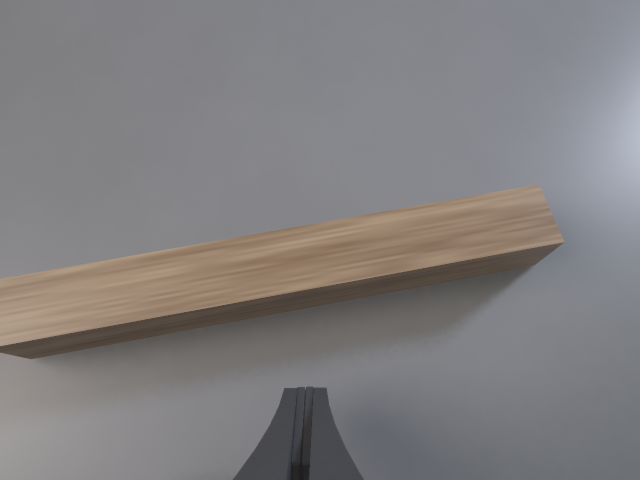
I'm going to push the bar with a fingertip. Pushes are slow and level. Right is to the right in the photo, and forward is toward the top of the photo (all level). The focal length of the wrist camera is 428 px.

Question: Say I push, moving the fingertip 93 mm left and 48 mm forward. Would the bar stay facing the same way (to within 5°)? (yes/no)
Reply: no

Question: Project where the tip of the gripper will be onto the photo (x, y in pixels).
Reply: (52, 267)

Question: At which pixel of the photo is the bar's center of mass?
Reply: (283, 272)
